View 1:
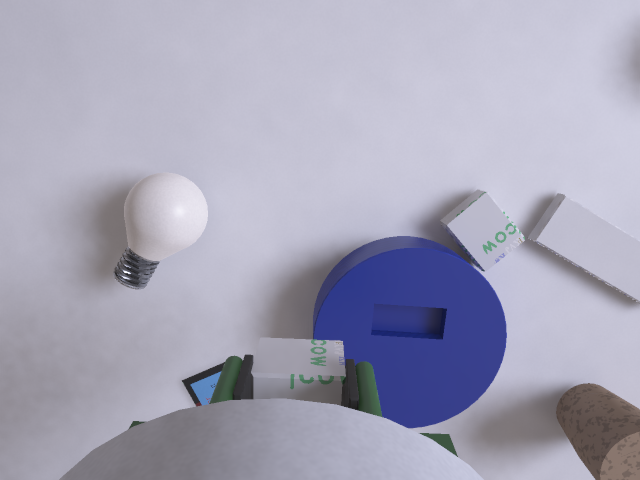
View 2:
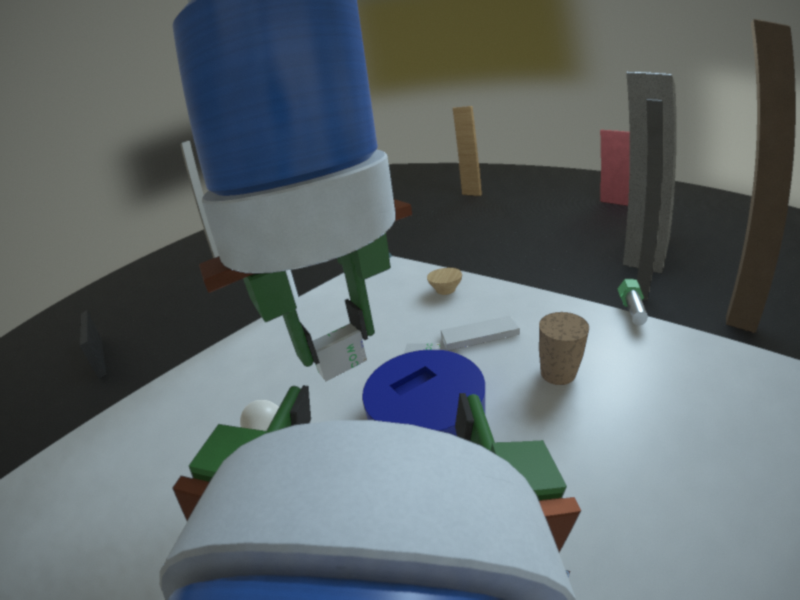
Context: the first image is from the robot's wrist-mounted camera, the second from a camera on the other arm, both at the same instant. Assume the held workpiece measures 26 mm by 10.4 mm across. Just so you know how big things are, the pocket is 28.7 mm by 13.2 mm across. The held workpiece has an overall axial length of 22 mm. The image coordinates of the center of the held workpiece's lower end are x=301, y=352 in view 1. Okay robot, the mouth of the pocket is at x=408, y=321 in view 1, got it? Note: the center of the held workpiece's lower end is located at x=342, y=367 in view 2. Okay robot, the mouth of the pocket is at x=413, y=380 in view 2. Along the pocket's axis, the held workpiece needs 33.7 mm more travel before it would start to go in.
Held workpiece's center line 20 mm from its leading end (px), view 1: x=298, y=389
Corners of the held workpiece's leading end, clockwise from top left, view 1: x=263, y=338, x=339, y=341, x=338, y=366, x=263, y=362
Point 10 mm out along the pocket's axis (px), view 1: x=414, y=332
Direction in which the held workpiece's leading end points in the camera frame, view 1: [0.00, -0.28, 0.96]
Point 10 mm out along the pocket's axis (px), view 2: x=411, y=368
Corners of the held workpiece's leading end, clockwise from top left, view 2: x=320, y=372, x=357, y=353, x=365, y=361, x=326, y=381
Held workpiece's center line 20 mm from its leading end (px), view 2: x=334, y=338
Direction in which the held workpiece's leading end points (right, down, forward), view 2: [0.12, 0.84, 0.53]
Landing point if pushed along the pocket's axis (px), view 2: x=356, y=409
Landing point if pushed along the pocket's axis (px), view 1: x=303, y=313
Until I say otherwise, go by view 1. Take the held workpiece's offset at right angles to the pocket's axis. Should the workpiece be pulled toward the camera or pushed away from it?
pushed
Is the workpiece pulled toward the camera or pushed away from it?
pulled
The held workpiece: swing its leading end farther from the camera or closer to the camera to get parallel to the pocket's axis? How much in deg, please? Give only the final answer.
Farther, 3.5°
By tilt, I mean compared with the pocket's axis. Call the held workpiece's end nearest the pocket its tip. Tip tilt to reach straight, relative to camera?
3.5° away from the camera.
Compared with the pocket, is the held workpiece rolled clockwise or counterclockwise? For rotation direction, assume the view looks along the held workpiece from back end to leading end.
Counterclockwise
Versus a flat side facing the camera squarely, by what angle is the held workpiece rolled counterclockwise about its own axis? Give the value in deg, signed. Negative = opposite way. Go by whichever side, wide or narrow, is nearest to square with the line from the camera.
2.6
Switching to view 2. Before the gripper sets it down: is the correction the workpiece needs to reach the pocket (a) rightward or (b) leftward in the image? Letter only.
a
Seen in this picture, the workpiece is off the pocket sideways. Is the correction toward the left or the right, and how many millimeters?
Toward the right, 39 mm
